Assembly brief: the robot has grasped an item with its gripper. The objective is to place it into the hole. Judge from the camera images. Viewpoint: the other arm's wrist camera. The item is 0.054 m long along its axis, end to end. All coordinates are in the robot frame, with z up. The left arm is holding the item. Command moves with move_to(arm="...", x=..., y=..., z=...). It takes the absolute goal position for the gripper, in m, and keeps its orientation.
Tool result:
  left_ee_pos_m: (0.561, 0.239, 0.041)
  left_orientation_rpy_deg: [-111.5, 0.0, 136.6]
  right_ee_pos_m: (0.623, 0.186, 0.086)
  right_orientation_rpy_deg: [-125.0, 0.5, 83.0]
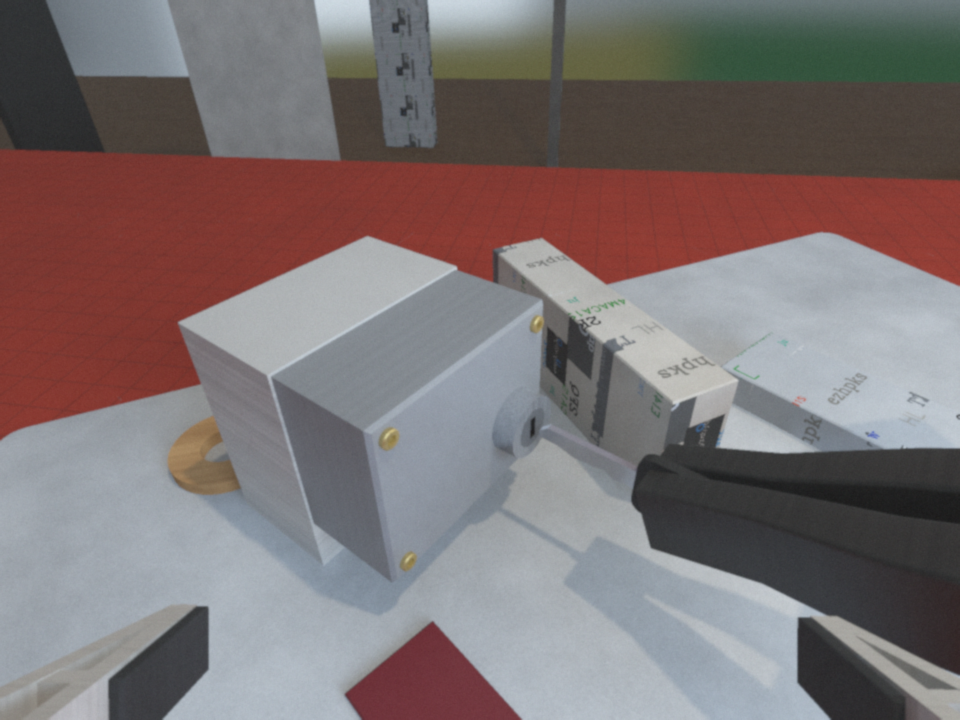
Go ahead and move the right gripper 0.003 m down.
move_to(arm="right", x=0.623, y=0.186, z=0.083)
